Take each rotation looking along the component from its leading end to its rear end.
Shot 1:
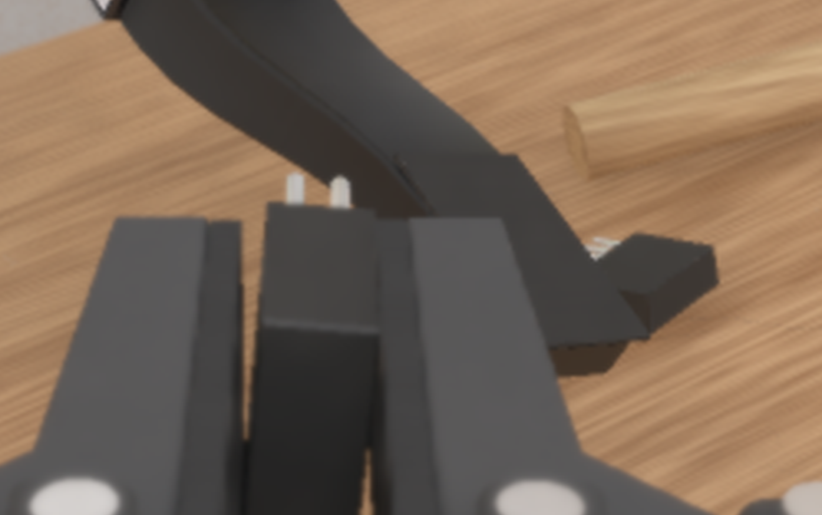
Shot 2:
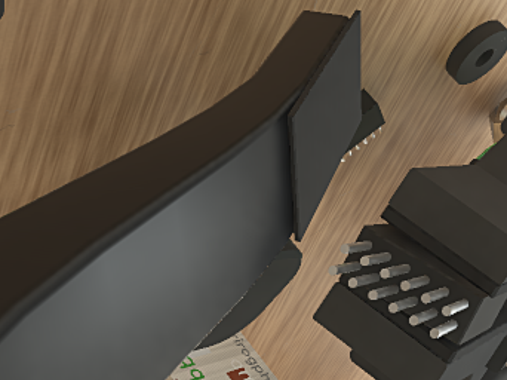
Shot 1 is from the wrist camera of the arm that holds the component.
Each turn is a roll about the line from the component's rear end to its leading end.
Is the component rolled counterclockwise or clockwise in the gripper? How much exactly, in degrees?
Counterclockwise, 5.0°
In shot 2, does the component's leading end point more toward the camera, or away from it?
Toward
